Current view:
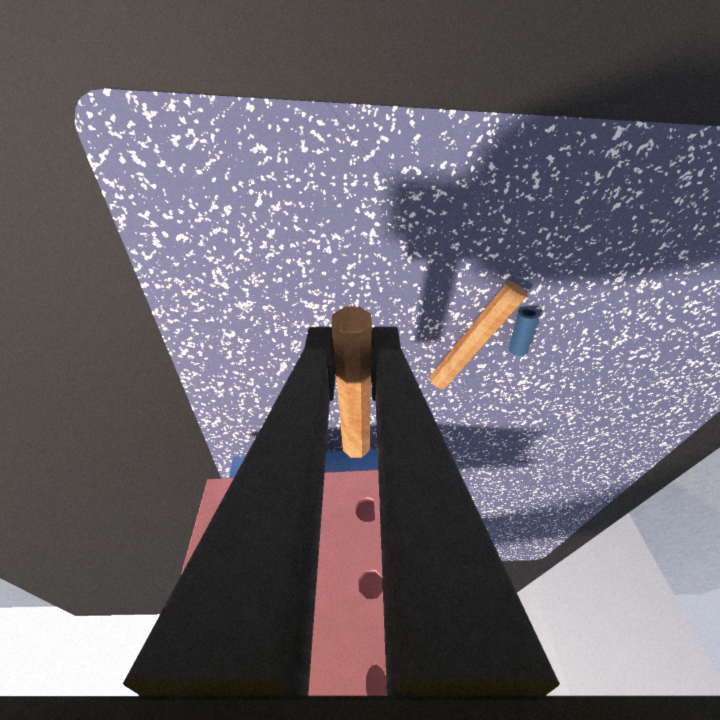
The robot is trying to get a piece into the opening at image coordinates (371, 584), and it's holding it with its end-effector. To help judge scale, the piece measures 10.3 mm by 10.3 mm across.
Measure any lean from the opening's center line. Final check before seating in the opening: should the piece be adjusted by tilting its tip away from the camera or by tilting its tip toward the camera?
It should be adjusted by tilting its tip 3.2° toward the camera.

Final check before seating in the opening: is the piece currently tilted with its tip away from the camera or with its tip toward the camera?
It is tilted with its tip 3.2° away from the camera.

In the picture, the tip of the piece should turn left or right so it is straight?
right

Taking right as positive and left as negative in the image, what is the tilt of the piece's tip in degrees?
-1.6°

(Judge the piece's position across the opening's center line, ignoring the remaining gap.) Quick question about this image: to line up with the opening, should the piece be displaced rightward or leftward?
It should be displaced rightward.

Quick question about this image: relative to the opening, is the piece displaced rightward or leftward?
It's displaced leftward.

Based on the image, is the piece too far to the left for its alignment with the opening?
Yes

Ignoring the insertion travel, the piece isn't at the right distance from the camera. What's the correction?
Bring it closer to the camera.

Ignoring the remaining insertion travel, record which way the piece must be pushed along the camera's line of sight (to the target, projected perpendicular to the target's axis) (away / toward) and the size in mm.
Toward, 30 mm
